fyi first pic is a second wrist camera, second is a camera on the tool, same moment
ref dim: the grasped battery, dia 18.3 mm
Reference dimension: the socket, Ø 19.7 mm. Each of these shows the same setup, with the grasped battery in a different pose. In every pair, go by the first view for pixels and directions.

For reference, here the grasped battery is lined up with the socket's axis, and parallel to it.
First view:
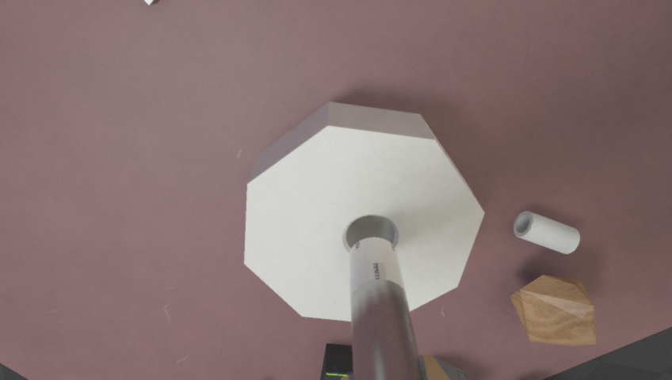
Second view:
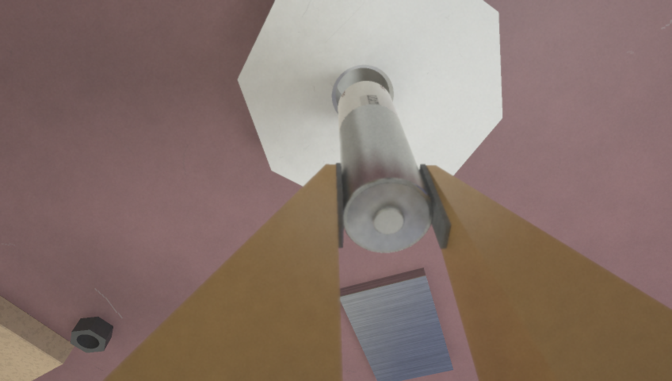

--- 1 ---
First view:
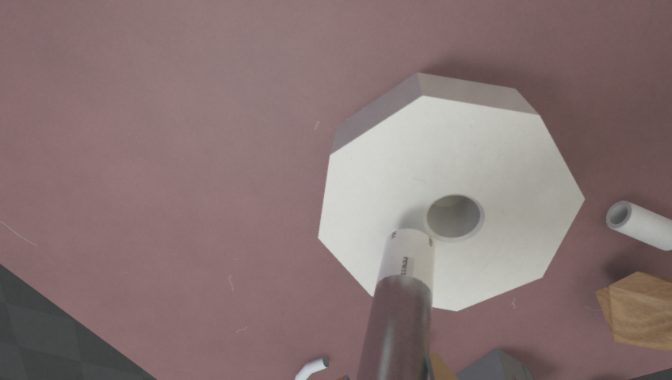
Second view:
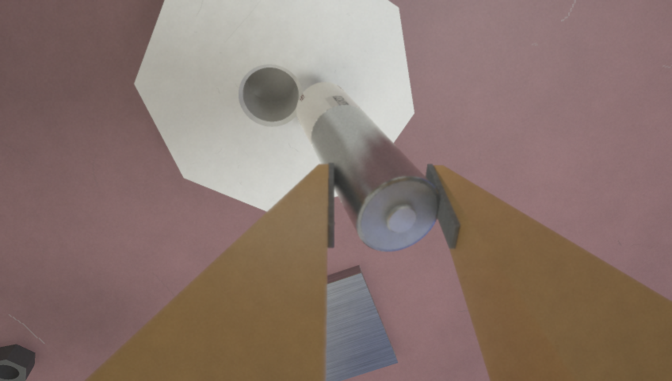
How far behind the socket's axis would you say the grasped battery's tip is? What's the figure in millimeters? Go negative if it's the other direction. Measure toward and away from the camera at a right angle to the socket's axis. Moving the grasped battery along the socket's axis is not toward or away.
1.8
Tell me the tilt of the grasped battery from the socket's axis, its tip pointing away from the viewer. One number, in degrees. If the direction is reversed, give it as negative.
-2
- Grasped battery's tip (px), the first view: (409, 247)
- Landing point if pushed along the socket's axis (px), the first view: (408, 229)
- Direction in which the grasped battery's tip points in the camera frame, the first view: [0.24, -0.55, 0.80]
